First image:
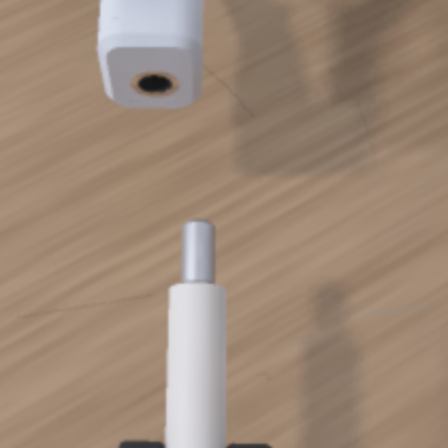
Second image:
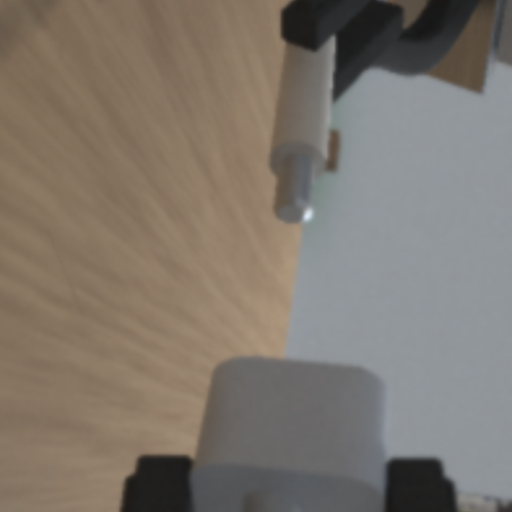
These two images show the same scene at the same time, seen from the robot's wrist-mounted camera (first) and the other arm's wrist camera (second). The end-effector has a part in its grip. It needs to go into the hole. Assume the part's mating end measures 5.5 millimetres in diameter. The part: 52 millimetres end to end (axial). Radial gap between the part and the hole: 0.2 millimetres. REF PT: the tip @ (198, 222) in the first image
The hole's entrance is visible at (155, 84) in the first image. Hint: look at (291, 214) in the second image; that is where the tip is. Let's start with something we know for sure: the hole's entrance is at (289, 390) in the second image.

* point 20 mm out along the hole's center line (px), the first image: (150, 191)
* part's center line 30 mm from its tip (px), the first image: (196, 416)
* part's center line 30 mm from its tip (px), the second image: (305, 87)
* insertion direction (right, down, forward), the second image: [-0.12, 0.65, -0.75]
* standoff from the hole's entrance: 24.2 mm
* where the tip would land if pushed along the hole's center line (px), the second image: (269, 351)
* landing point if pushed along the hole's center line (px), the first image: (200, 92)
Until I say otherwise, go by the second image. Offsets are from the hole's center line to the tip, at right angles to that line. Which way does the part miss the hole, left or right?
left
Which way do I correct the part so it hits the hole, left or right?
right
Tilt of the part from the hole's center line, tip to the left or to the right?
right
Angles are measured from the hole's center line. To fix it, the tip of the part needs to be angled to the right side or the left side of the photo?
It needs to be angled to the left side.
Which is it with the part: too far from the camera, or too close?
Too close to the camera, 7.5 mm.
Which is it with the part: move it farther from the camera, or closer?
Move it farther from the camera, 7.5 mm.
